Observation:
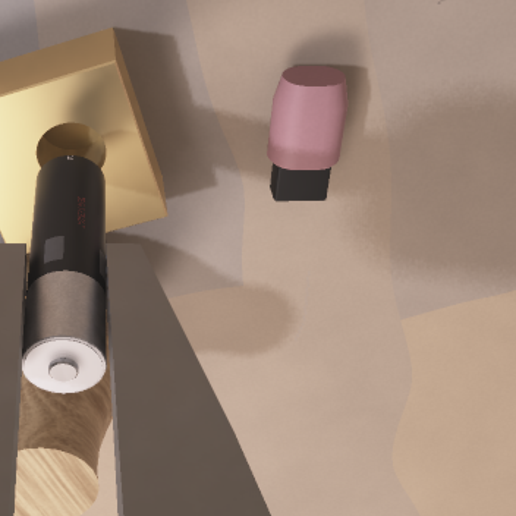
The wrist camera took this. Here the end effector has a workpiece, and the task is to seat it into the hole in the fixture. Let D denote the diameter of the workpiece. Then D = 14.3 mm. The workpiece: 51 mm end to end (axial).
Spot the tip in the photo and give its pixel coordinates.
x=70, y=182
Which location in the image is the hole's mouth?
x=71, y=153
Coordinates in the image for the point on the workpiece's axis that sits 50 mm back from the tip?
x=63, y=366
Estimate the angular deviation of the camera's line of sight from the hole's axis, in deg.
31°
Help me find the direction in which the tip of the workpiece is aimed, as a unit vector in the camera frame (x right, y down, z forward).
[0.03, -0.63, 0.77]
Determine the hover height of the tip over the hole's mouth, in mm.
12.3 mm
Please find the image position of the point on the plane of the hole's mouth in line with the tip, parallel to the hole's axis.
x=70, y=151
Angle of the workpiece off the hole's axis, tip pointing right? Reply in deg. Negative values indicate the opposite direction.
1
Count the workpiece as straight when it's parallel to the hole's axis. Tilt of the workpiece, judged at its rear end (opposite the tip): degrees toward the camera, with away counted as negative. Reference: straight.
-5°
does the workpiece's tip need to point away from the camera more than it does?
yes
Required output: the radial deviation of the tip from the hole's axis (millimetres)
0.5 mm
